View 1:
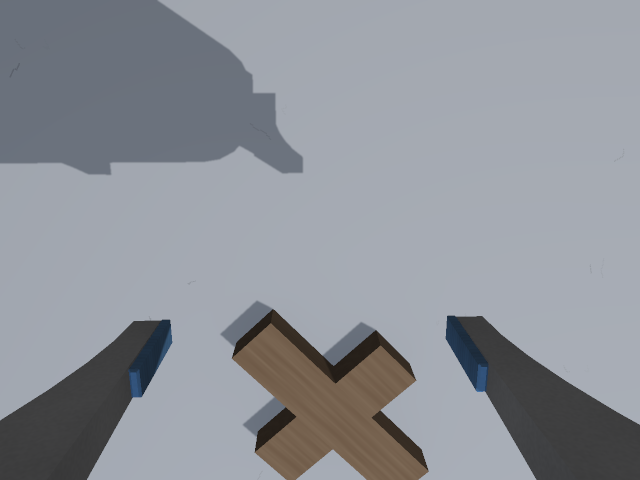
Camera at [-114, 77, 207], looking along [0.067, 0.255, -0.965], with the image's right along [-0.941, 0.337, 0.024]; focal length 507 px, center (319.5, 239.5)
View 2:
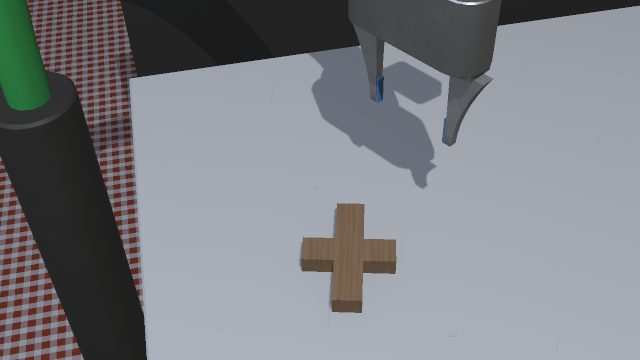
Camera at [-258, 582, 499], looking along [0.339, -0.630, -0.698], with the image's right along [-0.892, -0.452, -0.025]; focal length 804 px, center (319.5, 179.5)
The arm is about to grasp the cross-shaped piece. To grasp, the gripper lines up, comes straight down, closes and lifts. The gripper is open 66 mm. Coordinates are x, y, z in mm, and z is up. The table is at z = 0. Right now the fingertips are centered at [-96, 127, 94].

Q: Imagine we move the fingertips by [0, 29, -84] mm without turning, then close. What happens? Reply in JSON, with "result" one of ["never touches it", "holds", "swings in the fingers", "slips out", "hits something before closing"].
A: {"result": "never touches it"}
